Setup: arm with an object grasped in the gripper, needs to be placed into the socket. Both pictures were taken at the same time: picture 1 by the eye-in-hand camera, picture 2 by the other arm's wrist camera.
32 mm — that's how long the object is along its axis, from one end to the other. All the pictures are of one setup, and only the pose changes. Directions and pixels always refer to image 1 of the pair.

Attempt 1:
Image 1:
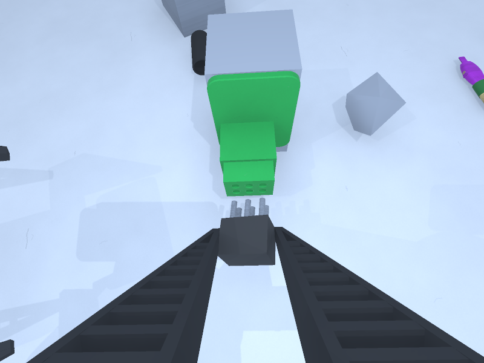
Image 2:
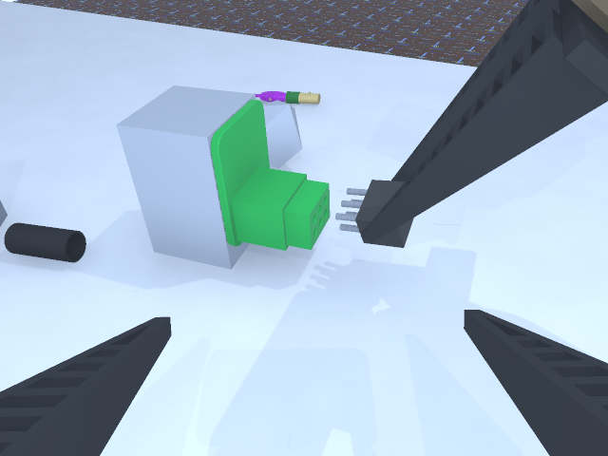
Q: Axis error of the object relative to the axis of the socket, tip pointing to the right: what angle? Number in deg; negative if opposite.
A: +5

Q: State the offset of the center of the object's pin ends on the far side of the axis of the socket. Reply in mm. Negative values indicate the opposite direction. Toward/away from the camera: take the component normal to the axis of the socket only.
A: -6.5

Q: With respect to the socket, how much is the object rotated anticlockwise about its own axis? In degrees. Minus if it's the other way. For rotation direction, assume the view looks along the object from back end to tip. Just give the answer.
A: +16

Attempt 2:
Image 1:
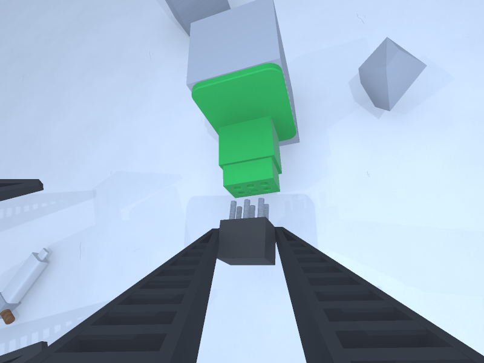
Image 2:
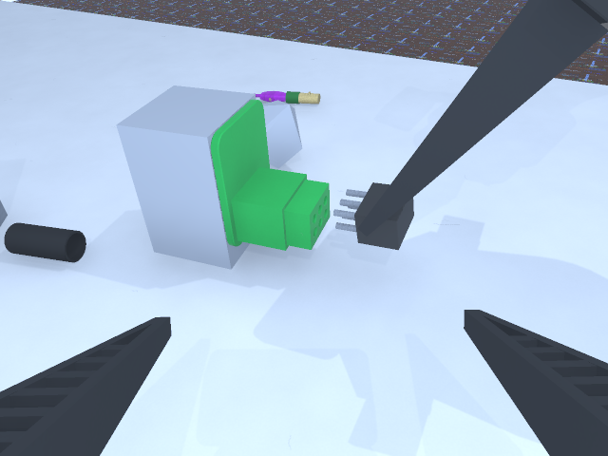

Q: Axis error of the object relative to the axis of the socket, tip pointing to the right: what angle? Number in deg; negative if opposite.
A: +6

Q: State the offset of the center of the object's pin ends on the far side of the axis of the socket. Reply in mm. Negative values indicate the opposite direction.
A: -6.5

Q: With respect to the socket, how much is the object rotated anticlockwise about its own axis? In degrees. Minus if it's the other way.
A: +5

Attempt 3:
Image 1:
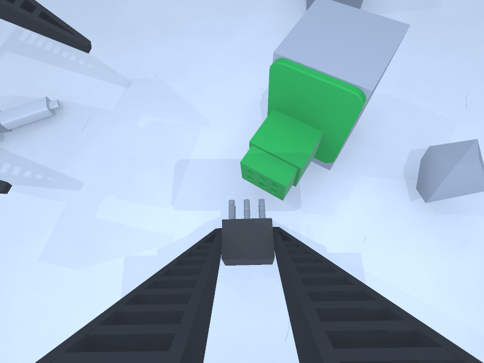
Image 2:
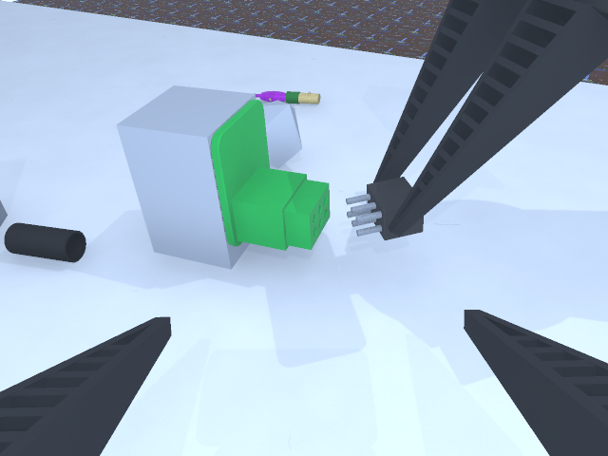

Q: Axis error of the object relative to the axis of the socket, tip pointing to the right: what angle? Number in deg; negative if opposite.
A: -32

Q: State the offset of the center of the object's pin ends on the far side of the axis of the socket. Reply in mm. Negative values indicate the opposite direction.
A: -2.7

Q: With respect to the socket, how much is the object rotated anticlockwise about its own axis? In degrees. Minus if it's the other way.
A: 0
